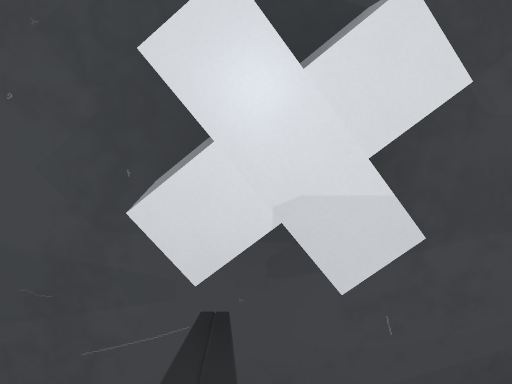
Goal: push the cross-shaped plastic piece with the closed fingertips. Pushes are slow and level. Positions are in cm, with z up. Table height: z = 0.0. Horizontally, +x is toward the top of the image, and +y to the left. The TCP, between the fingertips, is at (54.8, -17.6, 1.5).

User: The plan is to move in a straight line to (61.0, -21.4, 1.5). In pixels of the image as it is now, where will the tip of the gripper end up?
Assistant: (371, 92)

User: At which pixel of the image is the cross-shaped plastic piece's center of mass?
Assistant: (286, 139)

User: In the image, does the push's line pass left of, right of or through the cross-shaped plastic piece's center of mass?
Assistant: Right of it

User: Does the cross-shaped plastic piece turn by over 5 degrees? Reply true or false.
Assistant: true

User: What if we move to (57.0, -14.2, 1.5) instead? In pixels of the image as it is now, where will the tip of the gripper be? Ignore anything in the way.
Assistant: (82, 249)
